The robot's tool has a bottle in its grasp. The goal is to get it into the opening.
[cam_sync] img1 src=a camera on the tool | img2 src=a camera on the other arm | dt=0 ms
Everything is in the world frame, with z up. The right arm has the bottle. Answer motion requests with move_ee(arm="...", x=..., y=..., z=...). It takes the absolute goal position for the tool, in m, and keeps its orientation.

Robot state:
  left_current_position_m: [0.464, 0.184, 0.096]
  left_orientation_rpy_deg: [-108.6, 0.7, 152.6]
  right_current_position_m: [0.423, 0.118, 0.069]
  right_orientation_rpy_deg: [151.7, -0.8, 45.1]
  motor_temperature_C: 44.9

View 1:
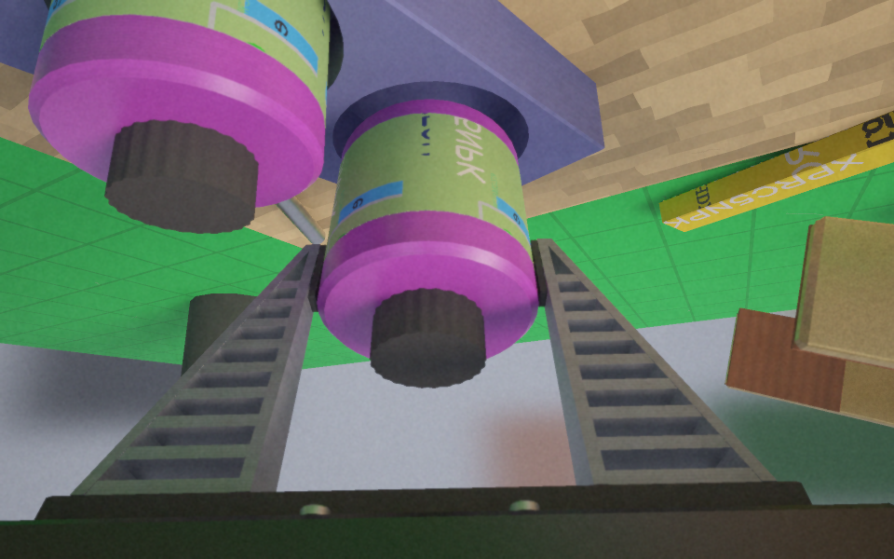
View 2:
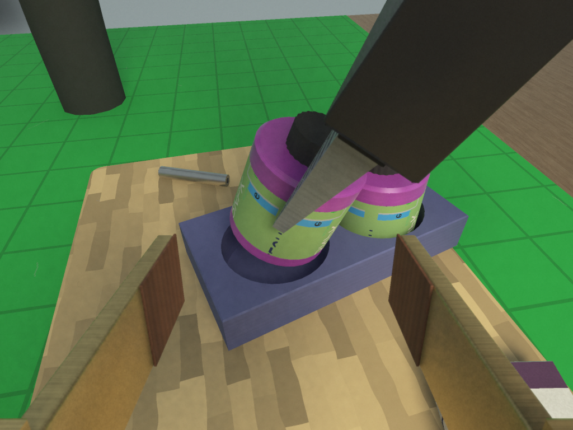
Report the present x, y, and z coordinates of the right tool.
[0.423, 0.118, 0.069]
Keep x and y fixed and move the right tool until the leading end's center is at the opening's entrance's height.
move_ee(arm="right", x=0.423, y=0.118, z=0.058)
